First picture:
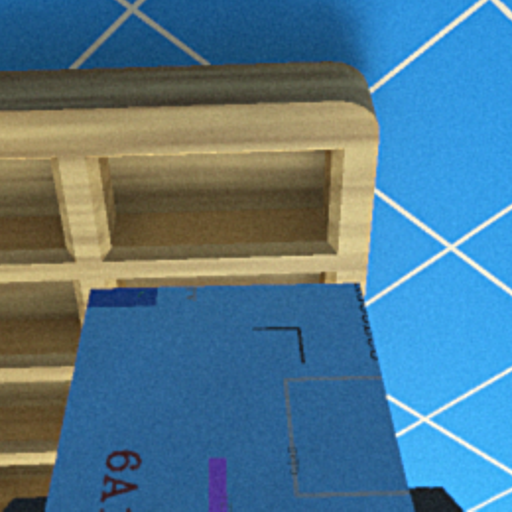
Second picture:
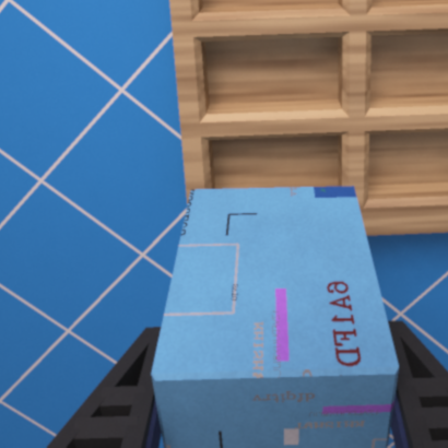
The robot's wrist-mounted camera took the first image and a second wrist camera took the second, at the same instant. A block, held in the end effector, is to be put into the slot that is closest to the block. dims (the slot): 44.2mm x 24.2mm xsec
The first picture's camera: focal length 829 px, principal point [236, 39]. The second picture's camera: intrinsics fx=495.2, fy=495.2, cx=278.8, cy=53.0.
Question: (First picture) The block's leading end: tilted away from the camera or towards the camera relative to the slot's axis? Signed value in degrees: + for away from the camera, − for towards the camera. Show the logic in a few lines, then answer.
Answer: Leading end at [226, 337]
20 mm back along its center line: [228, 439]
If it were straight, that would be at [227, 453]
The difference has a component of 12.3 px towards the camera
At about 3.97 px/mm, that's 12.3 / 3.97 = 3.1 mm
Its back end leans asin(3.1 / 20) = 9° that way, so its leading end points away from the camera
=> 9

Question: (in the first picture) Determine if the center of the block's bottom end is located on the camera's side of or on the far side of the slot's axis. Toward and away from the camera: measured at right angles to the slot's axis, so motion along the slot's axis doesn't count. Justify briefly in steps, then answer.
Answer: The first picture: leading end at [226, 337], slot at [217, 207]
The second picture: leading end at [273, 219], slot at [276, 173]
Let g be the gap along the axis, d the offset away from the first picture's camera, and s the offset to the right in the first picture
s ≈ 1.4 mm
In the first picture it looks 21.2 mm out along the axis: 0.7 g + 0.72 d = 21.2
In the second picture it looks 12.3 mm out along the axis: 0.48 g - 0.88 d - 0.03 s = 12.3
Solving: g = 28.6 mm, d = 1.6 mm
=> far side

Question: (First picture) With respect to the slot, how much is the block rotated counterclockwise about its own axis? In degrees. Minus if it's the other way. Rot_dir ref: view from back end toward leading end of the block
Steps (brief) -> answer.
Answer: Across its leading end, its midline runs from [101, 340] to [351, 335]
Matched to the slot, that would run from [101, 342] to [351, 333]
So it's rolled about 1° clockwise
=> -1

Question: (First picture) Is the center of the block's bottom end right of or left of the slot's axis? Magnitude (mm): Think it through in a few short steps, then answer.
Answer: Leading end at [226, 337], slot at [217, 207]
Gap along the axis ≈ 28.8 mm
Pushed straight in, it lands at [224, 213]
Its miss has a component of 7.4 px right
Scale that way ≈ 5.13 px/mm
Offset = 7.4 / 5.13 = 1.4 mm
=> right, 1.4 mm
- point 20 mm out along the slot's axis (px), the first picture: [217, 289]
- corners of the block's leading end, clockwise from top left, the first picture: [96, 288], [354, 283], [348, 383], [105, 389]
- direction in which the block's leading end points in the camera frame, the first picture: [-0.02, -0.40, 0.91]
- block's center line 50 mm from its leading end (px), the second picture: [276, 414]
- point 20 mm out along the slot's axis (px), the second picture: [277, 207]
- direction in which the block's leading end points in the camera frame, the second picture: [-0.02, -0.40, 0.91]
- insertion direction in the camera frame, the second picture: [-0.02, -0.26, 0.97]
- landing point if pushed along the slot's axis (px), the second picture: [272, 169]
